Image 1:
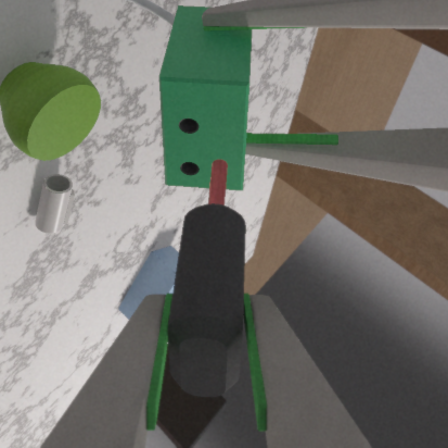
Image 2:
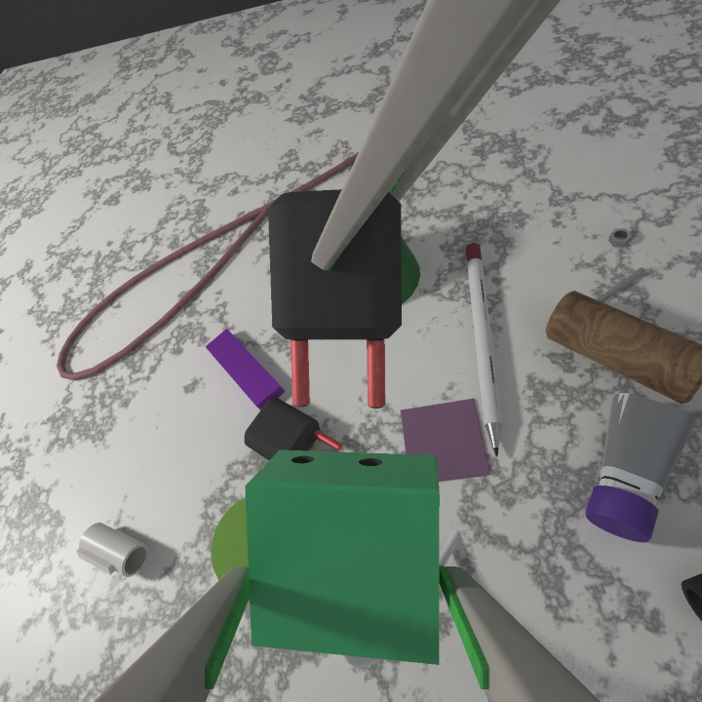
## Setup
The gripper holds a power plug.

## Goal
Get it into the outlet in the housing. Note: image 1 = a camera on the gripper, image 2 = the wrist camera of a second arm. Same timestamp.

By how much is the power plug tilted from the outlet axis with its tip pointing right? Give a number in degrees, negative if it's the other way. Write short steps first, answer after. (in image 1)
Tip at [219, 186]
50 mm back along its center line: [203, 363]
If it were straight, that would be at [202, 363]
The difference has a component of 1.2 px right
At about 4.61 px/mm, that's 1.2 / 4.61 = 0.3 mm
Its tail end leans asin(0.3 / 50) = 0° that way
Answer: 0
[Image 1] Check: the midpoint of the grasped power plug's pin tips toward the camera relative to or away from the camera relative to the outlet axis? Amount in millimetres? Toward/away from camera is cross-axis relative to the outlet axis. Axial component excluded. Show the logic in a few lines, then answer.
Image 1: tip at [219, 186], outlet at [189, 148]
Image 2: tip at [338, 406], outlet at [336, 460]
Let g be the gap along the axis, d the offset away from image 1's camera, and s the offset to the right in image 1
s ≈ 10.7 mm
In image 1 it looks 9.5 mm out along the axis: 0.71 g + 0.71 d - 0.03 s = 9.5
In image 2 it looks 0.8 mm across the axis (right is positive): -0.96 d - 0.28 s = 0.8
Solving: g = 17.8 mm, d = -4.0 mm
Answer: toward, 4.0 mm
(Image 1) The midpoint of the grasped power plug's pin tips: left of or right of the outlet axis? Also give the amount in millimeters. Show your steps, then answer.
Tip at [219, 186], outlet at [189, 148]
Gap along the axis ≈ 17.8 mm
Pushed straight in, it lands at [223, 143]
Its miss has a component of 33.3 px right
Scale that way ≈ 3.12 px/mm
Offset = 33.3 / 3.12 = 10.7 mm
Answer: right, 10.7 mm
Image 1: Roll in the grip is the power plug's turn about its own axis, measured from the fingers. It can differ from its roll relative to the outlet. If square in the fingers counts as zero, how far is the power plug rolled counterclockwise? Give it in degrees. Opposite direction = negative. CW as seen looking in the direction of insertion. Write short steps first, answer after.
Across its tip, its midline runs from [212, 186] to [226, 187]
Square in the fingers, that would run from [212, 186] to [226, 187]
So it's rolled about 0°
Answer: 0
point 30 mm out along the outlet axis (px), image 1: [176, 224]
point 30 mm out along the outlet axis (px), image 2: [334, 352]
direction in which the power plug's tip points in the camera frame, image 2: [0.02, 0.99, 0.11]
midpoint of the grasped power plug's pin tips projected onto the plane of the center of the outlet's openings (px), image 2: [339, 475]
